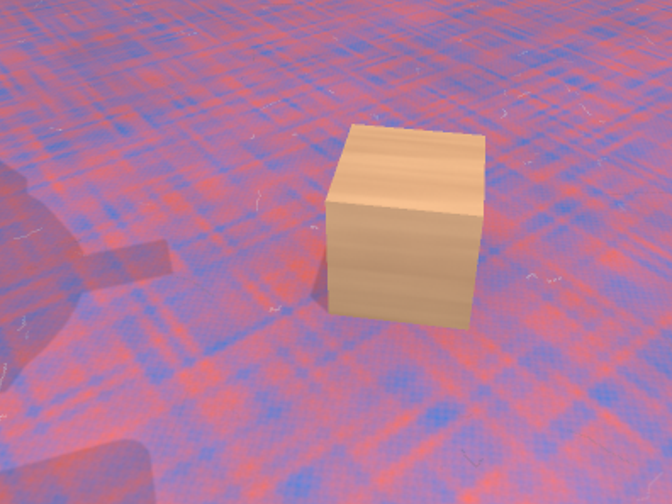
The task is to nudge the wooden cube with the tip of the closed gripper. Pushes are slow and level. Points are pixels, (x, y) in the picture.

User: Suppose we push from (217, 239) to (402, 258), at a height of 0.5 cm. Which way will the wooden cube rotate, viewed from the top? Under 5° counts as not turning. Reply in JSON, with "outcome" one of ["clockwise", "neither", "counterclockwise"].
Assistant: {"outcome": "neither"}

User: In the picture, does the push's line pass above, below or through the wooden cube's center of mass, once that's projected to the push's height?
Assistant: Through it

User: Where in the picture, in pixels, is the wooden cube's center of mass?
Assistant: (408, 223)
